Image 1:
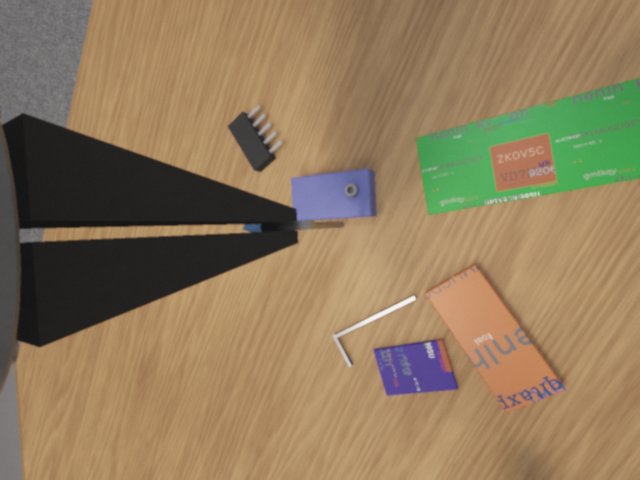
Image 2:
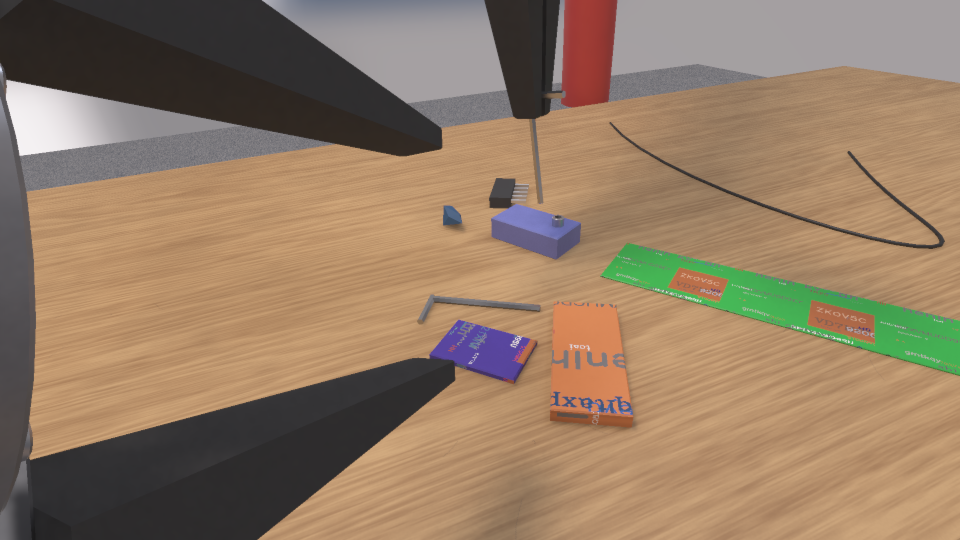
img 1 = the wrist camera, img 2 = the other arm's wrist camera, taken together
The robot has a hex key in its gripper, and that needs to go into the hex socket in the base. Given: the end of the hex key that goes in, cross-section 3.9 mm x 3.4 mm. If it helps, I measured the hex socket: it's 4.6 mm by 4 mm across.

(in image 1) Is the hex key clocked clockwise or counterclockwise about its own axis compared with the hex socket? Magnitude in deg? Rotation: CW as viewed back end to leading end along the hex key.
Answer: Hard to tell from this view: probably between 13° clockwise and 24° counterclockwise. I'd look again from closer, or from another side.
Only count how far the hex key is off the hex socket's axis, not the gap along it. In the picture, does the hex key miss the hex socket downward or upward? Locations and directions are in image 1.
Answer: It misses downward in the picture.
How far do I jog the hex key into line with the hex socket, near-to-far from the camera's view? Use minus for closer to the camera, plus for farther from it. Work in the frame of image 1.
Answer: +2.6 mm
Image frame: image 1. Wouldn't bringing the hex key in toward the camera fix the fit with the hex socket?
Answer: No
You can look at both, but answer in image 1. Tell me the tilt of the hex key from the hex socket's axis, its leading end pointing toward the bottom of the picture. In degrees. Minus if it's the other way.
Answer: -1
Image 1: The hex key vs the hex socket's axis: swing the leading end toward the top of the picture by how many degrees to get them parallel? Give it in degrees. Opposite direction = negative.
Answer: -1
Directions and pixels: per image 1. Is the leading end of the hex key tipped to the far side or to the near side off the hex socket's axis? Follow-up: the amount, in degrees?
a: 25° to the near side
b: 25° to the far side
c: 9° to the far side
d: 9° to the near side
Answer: d
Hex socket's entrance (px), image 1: (350, 190)
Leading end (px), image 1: (341, 224)
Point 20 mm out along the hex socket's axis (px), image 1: (338, 187)
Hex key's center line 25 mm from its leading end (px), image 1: (317, 225)
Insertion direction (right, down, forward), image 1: [0.41, -0.06, 0.91]
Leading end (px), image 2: (540, 202)
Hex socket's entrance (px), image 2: (558, 217)
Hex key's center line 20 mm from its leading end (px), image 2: (537, 170)
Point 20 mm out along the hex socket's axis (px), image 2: (559, 188)
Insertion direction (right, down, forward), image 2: [0.04, 0.85, 0.53]
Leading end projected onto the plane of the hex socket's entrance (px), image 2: (539, 228)
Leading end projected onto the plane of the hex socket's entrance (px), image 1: (351, 223)
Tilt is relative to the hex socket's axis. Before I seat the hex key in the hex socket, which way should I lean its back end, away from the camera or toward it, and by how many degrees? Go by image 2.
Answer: Toward the camera, by 5 degrees.
